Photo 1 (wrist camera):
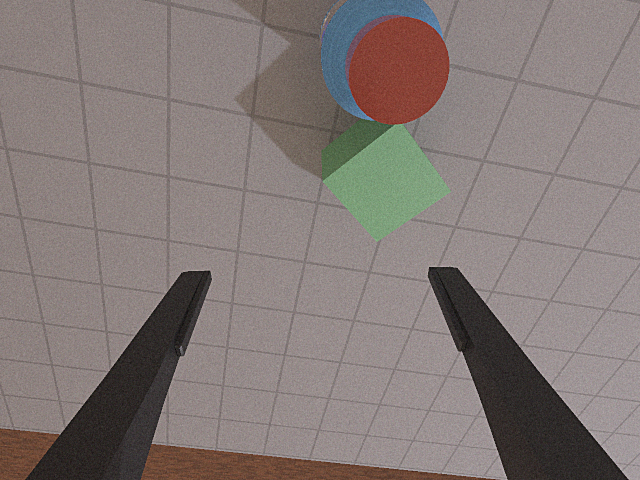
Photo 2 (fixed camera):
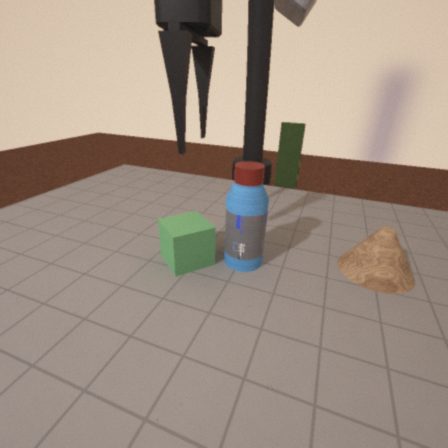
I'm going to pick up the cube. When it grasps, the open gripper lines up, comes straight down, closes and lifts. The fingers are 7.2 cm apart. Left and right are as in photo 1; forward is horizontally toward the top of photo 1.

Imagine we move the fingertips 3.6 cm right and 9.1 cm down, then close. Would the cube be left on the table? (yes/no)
no

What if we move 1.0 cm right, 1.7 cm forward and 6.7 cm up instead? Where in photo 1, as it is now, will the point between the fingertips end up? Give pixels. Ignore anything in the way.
(386, 425)

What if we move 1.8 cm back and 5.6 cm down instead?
(319, 233)

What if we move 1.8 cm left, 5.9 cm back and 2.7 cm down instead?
(280, 341)

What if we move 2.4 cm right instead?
(390, 272)

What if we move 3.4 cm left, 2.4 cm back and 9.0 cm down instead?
(257, 212)

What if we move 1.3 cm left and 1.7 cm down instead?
(283, 246)

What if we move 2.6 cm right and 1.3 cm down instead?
(390, 251)
